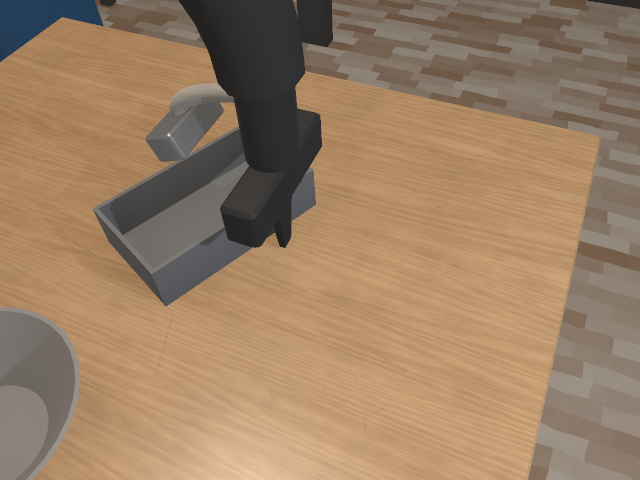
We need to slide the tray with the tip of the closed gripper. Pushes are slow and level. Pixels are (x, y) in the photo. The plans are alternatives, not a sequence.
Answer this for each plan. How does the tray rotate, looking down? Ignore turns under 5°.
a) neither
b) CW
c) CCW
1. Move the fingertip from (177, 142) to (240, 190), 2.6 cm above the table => b
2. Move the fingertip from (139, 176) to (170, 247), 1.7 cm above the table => c
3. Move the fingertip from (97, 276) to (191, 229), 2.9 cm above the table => c
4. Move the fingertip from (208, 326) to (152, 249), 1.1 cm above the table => b
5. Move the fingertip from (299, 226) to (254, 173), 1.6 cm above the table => c
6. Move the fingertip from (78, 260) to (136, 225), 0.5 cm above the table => b
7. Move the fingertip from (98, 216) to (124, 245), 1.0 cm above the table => c
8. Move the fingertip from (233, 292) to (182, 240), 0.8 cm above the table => b
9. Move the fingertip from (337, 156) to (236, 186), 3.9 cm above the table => a
